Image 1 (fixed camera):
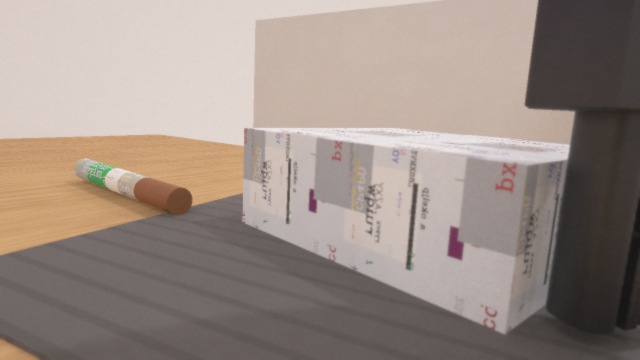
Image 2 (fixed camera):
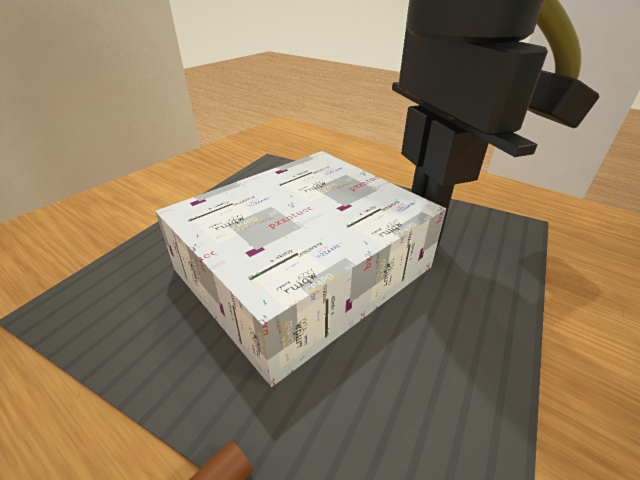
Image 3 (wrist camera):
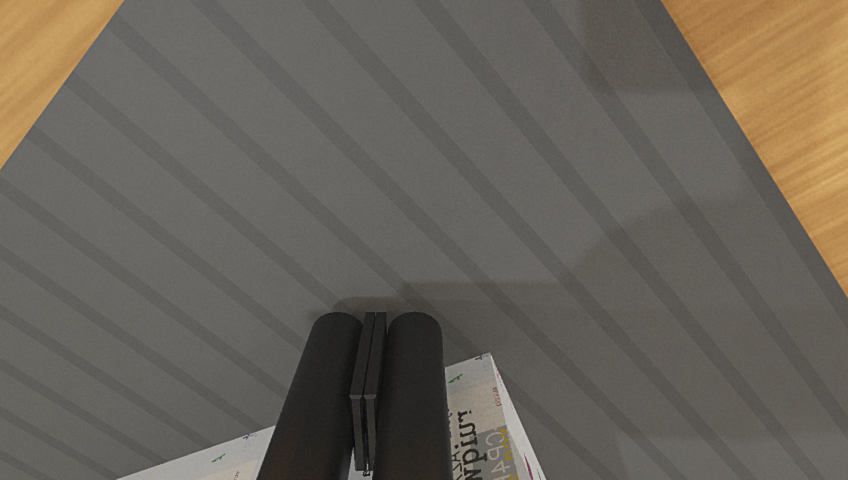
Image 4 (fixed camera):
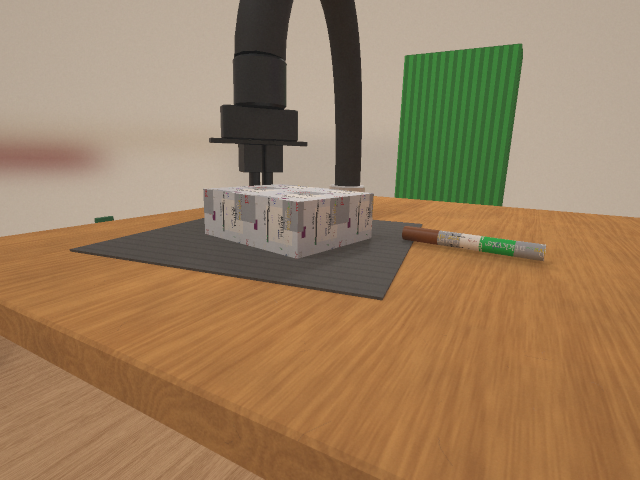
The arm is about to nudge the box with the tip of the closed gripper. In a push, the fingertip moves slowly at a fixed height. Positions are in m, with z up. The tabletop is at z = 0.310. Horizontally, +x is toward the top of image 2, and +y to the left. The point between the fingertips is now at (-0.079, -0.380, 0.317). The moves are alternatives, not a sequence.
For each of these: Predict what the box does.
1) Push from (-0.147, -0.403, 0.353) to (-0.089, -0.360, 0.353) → It slides, and turns counterclockwise by about 20° (seen from above).
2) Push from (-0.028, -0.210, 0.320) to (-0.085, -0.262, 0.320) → It slides along with almost no turn.
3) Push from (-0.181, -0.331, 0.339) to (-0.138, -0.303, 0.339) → It slides along with almost no turn.
